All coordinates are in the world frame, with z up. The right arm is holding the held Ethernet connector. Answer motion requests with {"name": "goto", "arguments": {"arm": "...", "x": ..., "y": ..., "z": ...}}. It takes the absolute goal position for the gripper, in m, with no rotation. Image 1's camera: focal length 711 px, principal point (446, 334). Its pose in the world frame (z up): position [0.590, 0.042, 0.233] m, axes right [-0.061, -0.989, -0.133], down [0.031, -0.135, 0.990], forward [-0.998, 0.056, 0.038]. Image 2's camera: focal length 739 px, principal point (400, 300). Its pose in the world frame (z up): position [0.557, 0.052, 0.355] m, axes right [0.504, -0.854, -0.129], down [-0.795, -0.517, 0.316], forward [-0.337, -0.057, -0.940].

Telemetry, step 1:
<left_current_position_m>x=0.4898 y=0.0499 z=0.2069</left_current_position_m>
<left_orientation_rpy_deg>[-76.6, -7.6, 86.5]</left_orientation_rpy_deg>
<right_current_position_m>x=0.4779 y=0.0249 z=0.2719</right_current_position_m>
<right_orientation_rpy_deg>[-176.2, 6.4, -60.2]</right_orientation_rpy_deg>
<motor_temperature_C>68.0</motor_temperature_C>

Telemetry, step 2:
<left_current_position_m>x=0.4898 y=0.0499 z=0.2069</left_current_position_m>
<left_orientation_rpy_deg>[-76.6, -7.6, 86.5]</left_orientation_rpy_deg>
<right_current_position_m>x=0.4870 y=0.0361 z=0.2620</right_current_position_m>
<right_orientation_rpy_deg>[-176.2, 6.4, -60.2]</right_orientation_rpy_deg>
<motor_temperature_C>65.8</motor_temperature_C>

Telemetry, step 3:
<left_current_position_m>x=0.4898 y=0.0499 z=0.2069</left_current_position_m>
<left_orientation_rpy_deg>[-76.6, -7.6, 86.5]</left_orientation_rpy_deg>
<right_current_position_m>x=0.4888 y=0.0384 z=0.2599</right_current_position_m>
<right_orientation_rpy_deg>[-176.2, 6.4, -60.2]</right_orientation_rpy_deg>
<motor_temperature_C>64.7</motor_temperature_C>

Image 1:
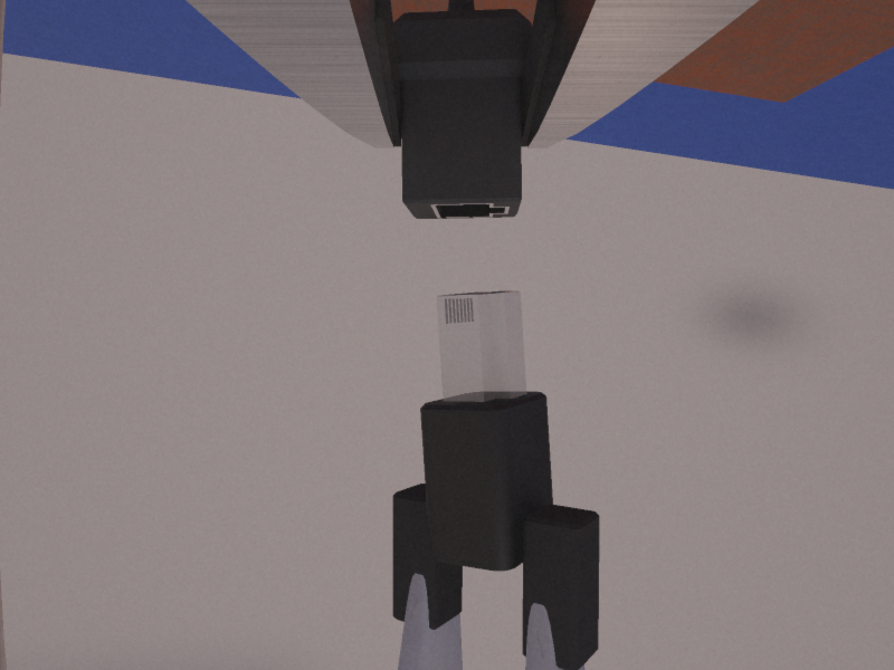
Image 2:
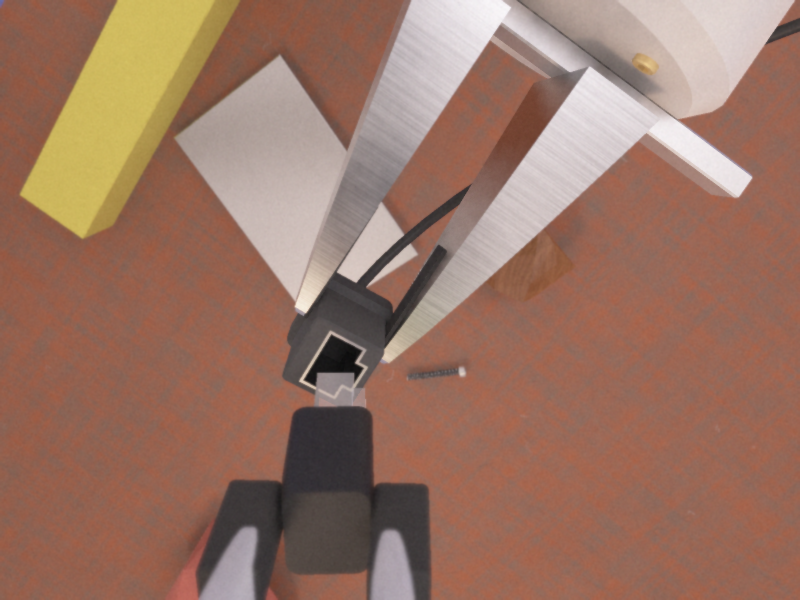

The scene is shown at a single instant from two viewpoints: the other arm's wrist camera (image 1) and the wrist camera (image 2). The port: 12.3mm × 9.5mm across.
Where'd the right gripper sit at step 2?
x=0.4870 y=0.0361 z=0.2620
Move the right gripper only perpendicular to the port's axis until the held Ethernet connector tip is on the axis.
{"name": "goto", "arguments": {"arm": "right", "x": 0.4887, "y": 0.0403, "z": 0.2602}}
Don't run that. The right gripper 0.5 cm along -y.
{"name": "goto", "arguments": {"arm": "right", "x": 0.4888, "y": 0.0334, "z": 0.2599}}
